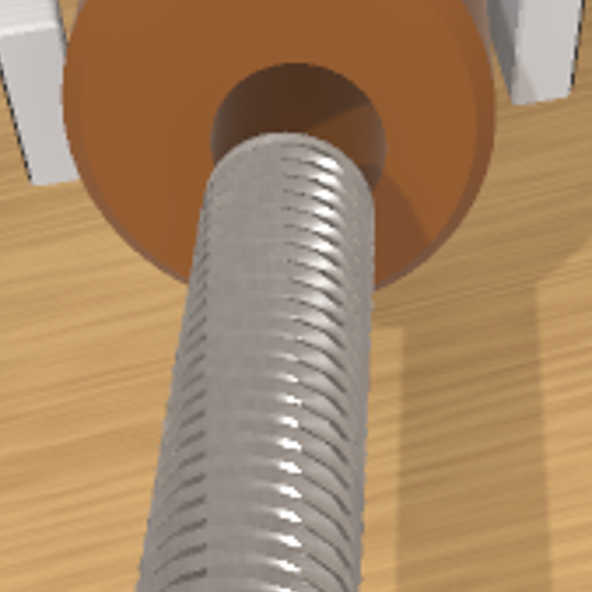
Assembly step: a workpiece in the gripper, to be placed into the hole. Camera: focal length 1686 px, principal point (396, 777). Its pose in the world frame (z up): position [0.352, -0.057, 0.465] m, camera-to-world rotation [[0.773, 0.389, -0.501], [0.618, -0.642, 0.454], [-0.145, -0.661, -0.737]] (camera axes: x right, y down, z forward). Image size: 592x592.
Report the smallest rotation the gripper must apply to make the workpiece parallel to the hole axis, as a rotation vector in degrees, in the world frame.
[0, 0, 1]
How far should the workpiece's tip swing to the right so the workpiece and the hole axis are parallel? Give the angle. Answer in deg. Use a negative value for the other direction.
-2
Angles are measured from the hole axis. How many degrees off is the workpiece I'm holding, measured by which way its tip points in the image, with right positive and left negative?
2°
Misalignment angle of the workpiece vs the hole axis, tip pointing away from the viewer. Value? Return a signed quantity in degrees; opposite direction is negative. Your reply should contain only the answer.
0
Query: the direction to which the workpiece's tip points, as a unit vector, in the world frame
[-0.61, 0.79, 0.02]
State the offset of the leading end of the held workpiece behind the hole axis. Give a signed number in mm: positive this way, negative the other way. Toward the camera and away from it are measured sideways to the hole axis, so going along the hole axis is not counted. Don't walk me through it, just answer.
0.8
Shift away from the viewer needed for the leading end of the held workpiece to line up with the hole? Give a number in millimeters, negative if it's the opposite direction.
-0.8
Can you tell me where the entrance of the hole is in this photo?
(298, 148)
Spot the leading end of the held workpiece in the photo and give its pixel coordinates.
(289, 209)
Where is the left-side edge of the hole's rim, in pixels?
(210, 141)
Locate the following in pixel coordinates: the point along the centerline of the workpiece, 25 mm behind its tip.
(275, 339)
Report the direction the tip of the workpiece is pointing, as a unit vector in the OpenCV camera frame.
[0.01, -0.76, 0.65]
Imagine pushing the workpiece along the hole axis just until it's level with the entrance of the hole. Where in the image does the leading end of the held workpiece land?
(292, 153)
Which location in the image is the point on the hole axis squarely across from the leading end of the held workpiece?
(296, 203)
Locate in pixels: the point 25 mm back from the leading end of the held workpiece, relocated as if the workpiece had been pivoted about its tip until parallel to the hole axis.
(282, 341)
